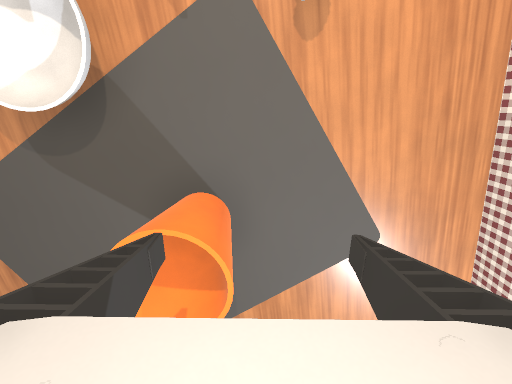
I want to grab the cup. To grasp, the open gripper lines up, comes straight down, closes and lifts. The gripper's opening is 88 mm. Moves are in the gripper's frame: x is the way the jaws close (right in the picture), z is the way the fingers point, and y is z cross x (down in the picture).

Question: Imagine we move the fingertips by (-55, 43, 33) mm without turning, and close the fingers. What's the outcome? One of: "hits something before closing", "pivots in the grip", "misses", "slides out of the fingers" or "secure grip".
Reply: secure grip
